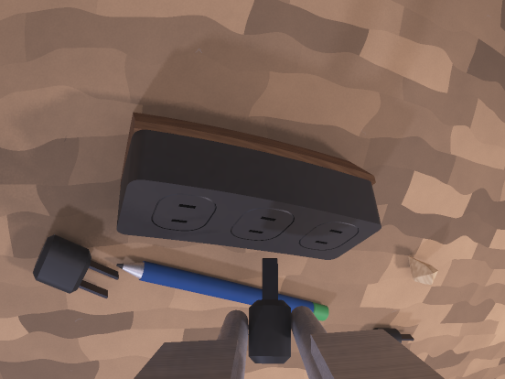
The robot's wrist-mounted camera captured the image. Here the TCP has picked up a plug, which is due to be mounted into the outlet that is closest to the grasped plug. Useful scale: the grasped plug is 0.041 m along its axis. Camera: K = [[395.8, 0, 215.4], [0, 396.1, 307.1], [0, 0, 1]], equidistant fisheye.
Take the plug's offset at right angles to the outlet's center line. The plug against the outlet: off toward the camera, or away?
toward the camera
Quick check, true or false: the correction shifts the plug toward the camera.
False
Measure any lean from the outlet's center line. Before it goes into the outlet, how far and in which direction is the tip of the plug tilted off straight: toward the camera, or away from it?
7.8° toward the camera
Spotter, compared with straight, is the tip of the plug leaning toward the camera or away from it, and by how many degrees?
Toward the camera, 7.8°
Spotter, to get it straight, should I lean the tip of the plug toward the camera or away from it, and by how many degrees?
Away from the camera, 7.8°
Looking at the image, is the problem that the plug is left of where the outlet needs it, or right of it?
It's right of it.
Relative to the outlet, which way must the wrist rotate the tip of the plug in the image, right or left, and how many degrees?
Left, 4.1 degrees
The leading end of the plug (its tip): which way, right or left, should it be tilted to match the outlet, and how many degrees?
Left, 4.1°
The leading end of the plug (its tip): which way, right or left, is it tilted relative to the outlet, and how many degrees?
Right, 4.1°
